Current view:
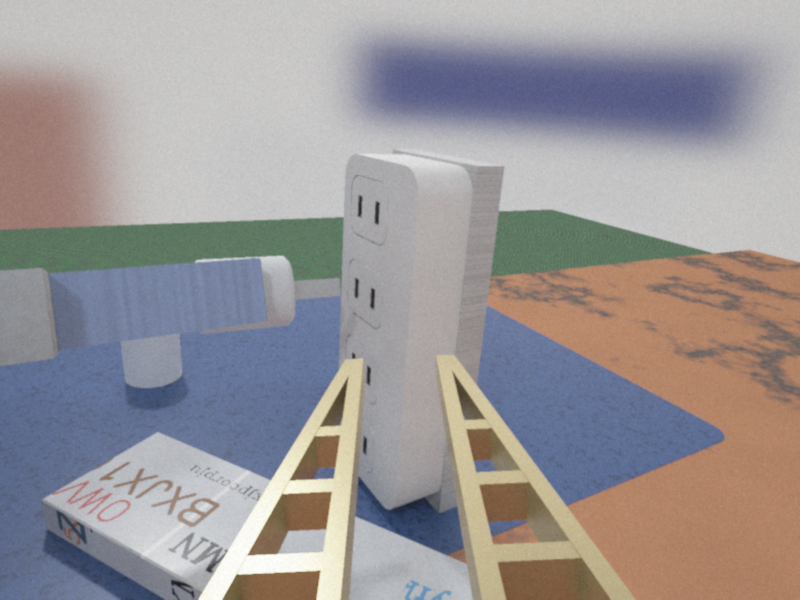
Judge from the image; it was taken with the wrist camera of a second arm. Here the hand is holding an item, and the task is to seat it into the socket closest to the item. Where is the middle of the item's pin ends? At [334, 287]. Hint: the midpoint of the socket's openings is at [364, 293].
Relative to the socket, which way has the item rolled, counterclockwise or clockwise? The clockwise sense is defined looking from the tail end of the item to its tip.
Counterclockwise

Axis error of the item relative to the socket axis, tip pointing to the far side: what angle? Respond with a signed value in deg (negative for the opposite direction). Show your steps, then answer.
Tip at [334, 287]
20 mm back along its center line: [279, 291]
If it were straight, that would be at [281, 293]
The difference has a component of 2.2 px to the far side
At about 0.95 px/mm, that's 2.2 / 0.95 = 2.3 mm
Its tail end leans asin(2.3 / 20) = 7° that way, so its tip points to the near side
=> -7

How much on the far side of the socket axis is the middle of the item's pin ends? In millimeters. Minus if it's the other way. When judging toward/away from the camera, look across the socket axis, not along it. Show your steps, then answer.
Tip at [334, 287], socket at [364, 293]
Gap along the axis ≈ 12.3 mm
Pushed straight in, it lands at [364, 283]
Its miss has a component of 1.5 px to the near side
Scale that way ≈ 1.23 px/mm
Offset = 1.5 / 1.23 = 1.2 mm
=> -1.2

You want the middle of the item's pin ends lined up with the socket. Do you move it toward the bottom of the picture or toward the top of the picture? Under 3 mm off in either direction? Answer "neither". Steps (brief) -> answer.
Tip at [334, 287], socket at [364, 293]
Gap along the axis ≈ 12.3 mm
Pushed straight in, it lands at [364, 283]
Its miss has a component of 9.9 px toward the top of the picture
Scale that way ≈ 2.67 px/mm
Offset = 9.9 / 2.67 = 3.7 mm
=> Down

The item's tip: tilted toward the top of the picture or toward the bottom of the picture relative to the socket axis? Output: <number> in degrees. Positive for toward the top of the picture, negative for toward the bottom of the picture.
-3

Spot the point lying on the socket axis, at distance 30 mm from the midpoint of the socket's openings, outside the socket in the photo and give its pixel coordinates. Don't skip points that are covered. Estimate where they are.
[288, 303]

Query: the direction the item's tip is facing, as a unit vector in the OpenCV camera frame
[0.91, -0.08, 0.41]

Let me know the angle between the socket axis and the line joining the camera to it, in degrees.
63°
